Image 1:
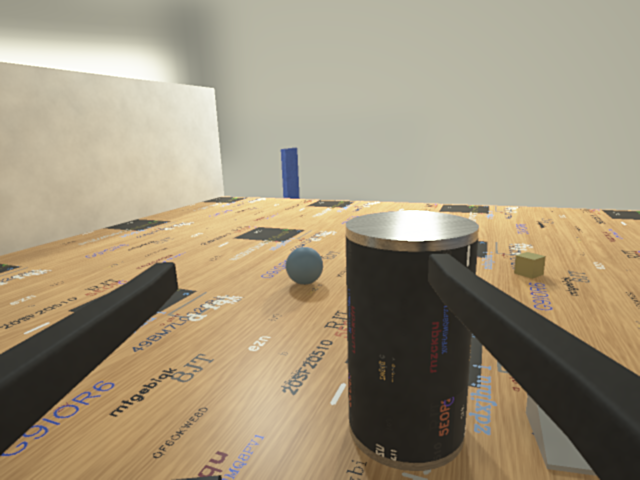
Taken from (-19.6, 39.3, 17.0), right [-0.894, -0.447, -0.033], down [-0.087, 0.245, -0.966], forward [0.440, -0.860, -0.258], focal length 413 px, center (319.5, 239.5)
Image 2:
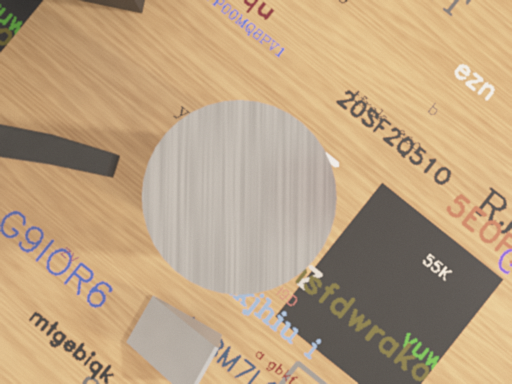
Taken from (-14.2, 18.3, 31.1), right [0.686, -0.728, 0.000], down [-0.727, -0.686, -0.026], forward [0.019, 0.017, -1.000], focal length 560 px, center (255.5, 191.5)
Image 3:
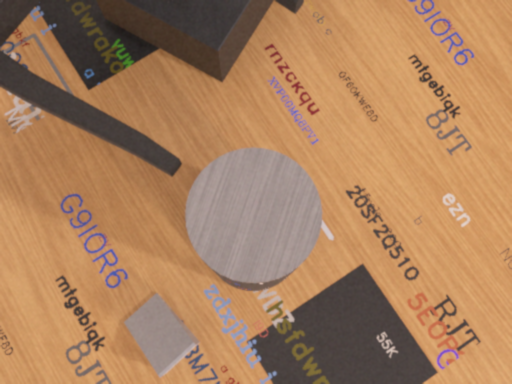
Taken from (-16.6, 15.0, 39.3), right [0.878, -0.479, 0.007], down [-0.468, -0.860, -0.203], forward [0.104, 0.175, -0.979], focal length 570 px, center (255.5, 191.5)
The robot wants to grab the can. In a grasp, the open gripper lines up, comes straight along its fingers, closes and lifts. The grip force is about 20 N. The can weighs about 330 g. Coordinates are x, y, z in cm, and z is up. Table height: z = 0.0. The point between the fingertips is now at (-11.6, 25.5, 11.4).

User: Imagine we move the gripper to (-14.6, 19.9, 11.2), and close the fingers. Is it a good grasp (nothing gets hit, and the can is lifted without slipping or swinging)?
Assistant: Yes
